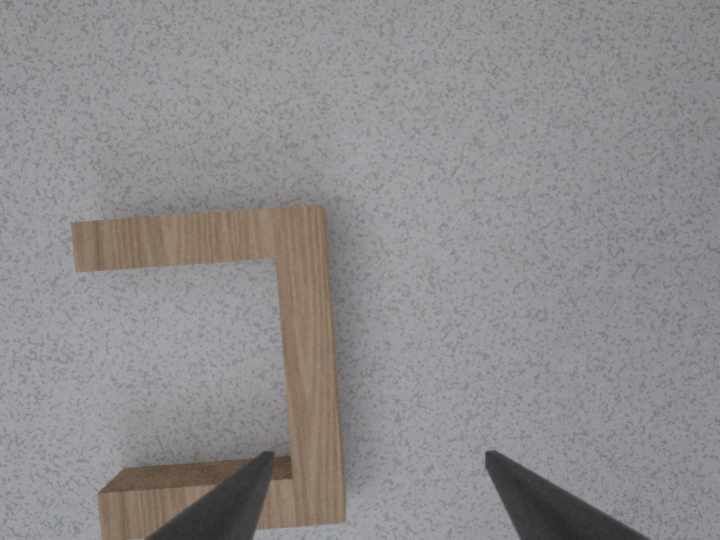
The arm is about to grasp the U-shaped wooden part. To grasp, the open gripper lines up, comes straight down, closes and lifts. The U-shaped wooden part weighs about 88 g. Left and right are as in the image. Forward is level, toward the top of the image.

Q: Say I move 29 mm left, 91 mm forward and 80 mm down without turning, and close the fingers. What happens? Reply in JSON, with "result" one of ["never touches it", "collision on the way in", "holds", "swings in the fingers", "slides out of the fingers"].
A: {"result": "never touches it"}
